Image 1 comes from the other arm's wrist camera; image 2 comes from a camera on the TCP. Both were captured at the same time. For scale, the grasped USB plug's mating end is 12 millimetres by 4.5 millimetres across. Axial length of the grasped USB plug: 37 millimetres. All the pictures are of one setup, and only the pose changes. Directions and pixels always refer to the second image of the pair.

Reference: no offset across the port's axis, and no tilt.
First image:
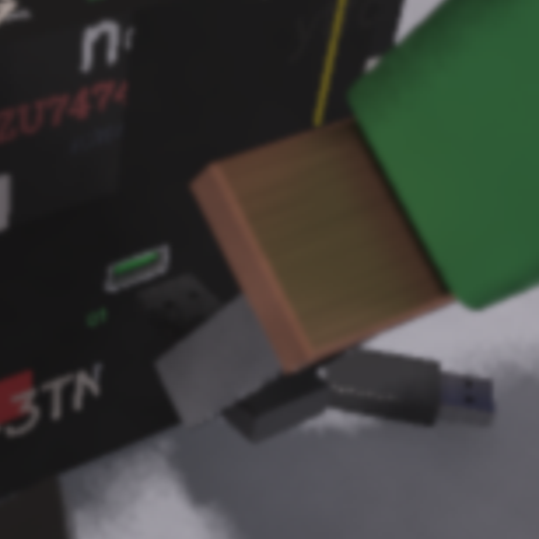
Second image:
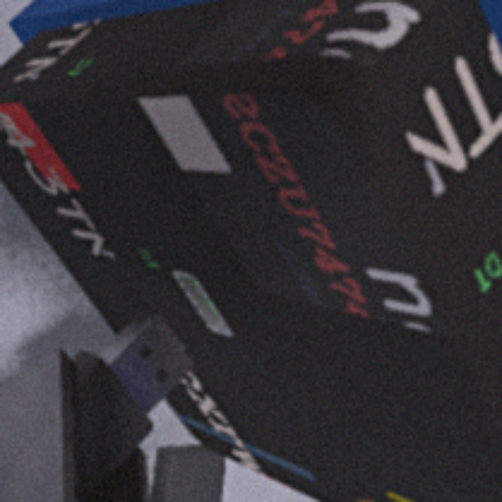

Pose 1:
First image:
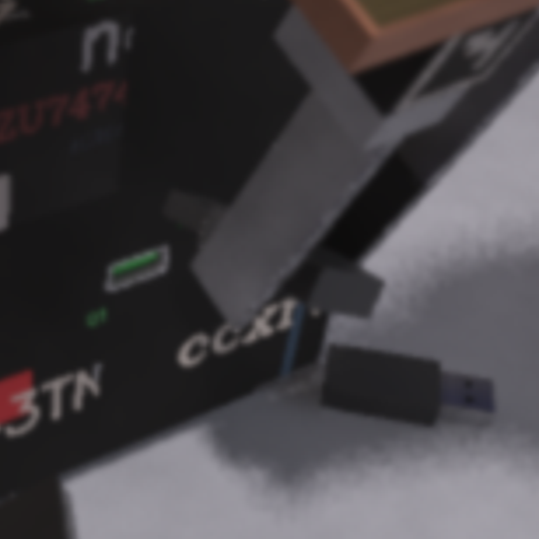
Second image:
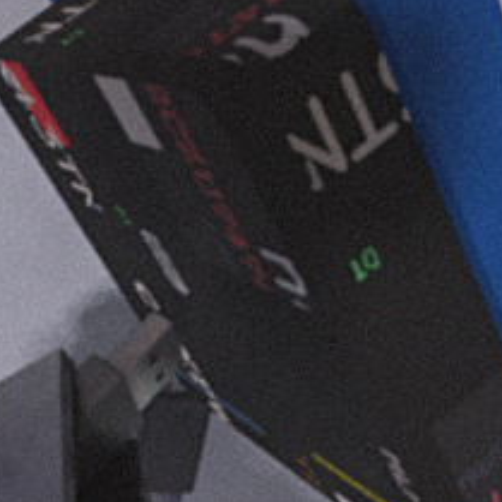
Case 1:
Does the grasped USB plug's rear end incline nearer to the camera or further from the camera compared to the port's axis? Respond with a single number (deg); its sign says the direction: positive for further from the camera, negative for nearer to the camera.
-7
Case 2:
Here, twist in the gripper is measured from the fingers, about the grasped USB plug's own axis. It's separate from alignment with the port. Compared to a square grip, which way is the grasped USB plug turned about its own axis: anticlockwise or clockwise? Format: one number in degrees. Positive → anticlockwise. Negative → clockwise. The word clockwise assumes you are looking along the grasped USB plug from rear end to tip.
-28
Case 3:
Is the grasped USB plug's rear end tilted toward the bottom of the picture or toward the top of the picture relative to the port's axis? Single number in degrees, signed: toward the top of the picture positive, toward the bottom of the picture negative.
-7
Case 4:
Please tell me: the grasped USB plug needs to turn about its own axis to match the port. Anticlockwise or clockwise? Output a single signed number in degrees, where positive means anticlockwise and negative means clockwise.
+28
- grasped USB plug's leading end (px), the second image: (170, 336)
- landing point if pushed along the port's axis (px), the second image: (222, 296)
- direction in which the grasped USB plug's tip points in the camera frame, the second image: [0.69, -0.69, 0.23]

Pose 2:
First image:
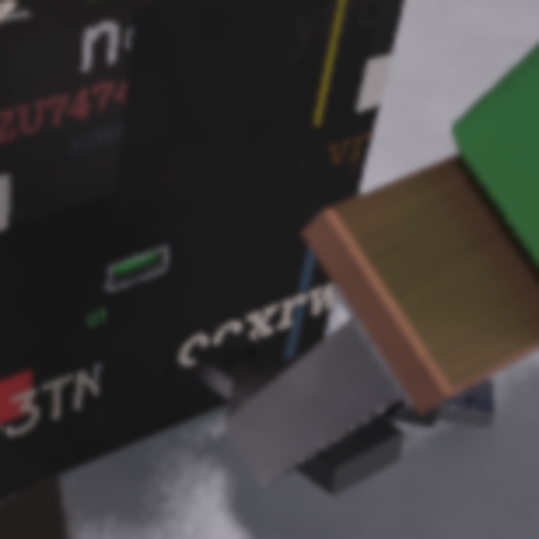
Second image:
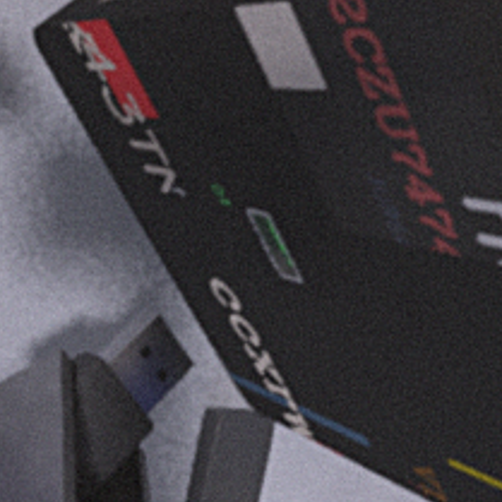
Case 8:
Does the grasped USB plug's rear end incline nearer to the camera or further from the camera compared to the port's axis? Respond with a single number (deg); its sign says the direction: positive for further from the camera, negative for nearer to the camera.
-2
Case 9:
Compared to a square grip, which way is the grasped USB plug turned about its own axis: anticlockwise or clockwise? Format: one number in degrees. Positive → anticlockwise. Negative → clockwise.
0
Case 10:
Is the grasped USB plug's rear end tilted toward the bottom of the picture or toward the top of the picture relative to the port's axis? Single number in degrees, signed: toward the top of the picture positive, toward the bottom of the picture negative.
-5
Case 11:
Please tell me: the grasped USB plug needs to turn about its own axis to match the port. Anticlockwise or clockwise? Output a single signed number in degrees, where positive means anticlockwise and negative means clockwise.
0
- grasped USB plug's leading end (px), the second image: (170, 336)
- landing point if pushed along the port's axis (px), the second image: (260, 261)
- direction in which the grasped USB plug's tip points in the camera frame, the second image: [0.69, -0.69, 0.23]

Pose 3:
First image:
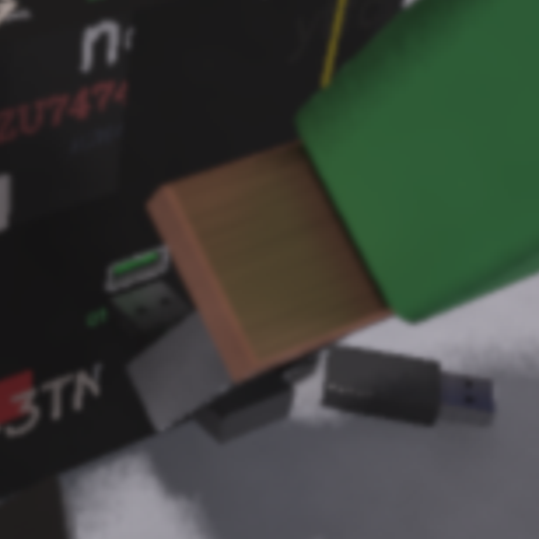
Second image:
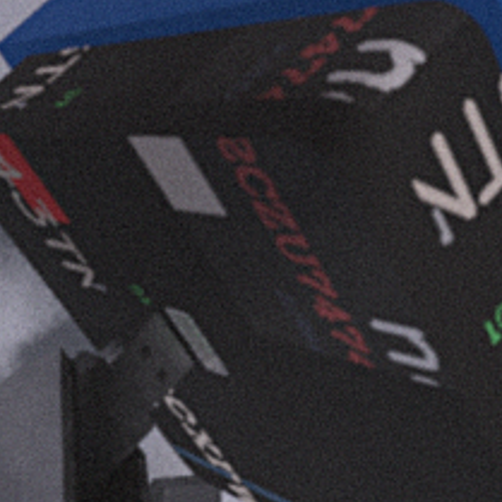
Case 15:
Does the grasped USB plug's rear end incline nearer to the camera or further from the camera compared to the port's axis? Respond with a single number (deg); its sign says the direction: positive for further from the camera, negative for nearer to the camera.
0
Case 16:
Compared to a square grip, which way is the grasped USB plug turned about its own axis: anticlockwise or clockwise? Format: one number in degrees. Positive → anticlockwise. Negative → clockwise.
-1
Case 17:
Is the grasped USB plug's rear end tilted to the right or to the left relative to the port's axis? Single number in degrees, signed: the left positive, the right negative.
0
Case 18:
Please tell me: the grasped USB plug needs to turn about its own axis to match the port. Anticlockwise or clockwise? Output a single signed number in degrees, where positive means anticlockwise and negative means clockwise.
+1
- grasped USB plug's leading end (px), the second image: (169, 336)
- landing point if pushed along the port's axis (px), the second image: (173, 332)
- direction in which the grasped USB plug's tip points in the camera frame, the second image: [0.68, -0.69, 0.24]

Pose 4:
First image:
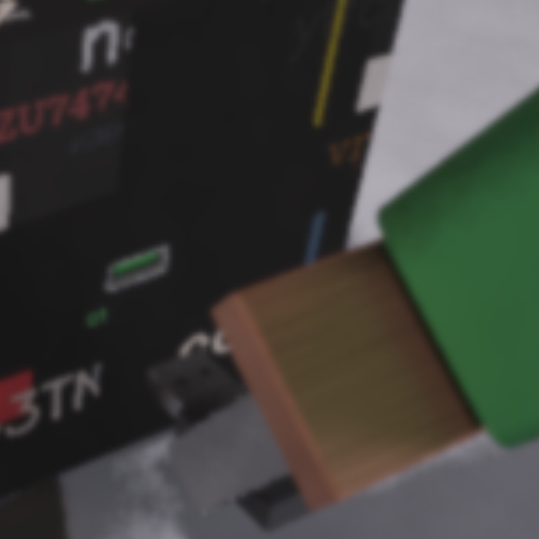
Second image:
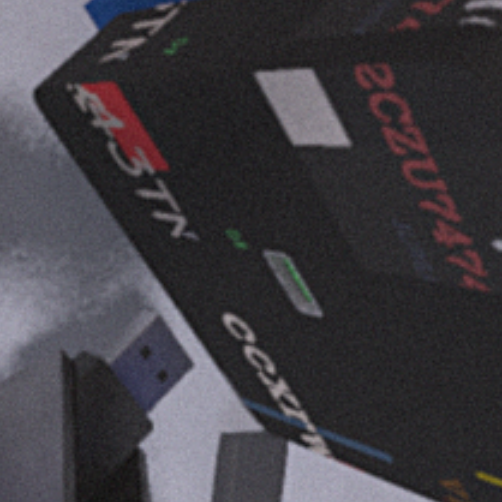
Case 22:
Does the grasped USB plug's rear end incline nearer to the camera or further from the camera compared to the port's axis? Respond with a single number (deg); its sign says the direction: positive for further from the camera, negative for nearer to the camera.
0
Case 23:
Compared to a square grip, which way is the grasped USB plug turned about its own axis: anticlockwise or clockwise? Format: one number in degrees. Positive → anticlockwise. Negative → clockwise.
-1
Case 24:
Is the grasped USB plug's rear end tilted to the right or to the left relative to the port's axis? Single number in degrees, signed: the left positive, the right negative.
0
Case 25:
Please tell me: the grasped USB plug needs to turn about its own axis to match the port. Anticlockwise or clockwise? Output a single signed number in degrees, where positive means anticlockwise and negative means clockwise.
+1
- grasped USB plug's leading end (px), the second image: (170, 336)
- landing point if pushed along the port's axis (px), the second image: (252, 253)
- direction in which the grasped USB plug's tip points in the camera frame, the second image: [0.69, -0.69, 0.23]
